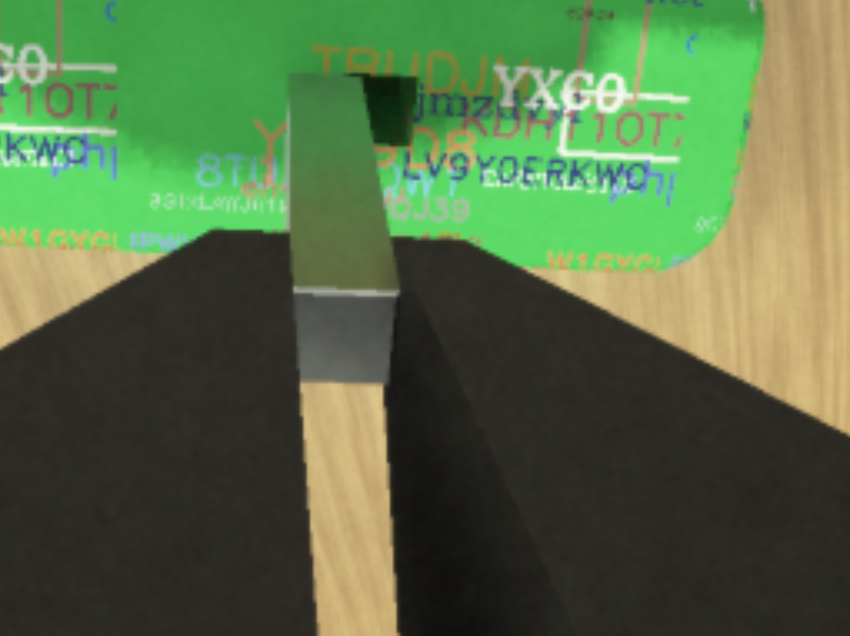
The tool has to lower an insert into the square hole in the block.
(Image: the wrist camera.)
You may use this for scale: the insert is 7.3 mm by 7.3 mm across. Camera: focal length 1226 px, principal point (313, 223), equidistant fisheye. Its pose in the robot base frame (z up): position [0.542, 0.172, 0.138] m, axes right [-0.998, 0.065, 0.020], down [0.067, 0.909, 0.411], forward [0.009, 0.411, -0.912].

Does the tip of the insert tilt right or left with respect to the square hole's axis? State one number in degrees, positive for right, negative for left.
0
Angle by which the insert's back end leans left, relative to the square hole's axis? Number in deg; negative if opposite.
0
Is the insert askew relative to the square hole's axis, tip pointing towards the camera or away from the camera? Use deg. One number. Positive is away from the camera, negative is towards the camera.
0
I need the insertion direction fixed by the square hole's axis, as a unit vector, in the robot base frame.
[0.00, 0.00, -1.00]
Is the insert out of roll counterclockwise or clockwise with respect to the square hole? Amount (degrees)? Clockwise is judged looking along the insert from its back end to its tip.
0°
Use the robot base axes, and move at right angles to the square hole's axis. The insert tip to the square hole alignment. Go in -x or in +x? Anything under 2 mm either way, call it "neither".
-x
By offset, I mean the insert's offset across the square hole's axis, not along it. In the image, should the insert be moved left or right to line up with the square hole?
Right
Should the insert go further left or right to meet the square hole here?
right
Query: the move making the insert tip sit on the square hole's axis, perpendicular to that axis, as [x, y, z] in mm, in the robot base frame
[-5.7, 0.7, 0.0]
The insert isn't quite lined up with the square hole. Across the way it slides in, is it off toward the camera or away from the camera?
toward
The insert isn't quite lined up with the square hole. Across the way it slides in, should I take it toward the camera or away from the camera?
away
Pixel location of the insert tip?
(322, 107)
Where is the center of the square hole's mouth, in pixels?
(378, 110)
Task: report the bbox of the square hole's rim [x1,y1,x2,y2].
[338, 72, 418, 146]
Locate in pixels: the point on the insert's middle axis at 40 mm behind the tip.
(337, 286)
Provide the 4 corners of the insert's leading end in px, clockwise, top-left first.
(289, 71), (360, 75), (355, 142), (285, 139)
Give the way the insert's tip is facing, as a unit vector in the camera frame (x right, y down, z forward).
[-0.02, -0.41, 0.91]
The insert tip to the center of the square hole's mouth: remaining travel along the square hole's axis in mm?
0.2 mm
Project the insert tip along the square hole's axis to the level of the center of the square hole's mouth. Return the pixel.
(322, 107)
